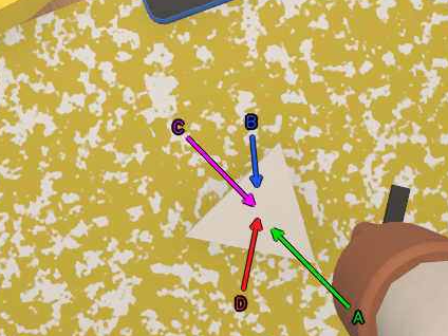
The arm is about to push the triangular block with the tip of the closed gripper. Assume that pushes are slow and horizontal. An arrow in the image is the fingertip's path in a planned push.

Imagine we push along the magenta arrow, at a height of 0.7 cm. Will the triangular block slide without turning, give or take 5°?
Yes.
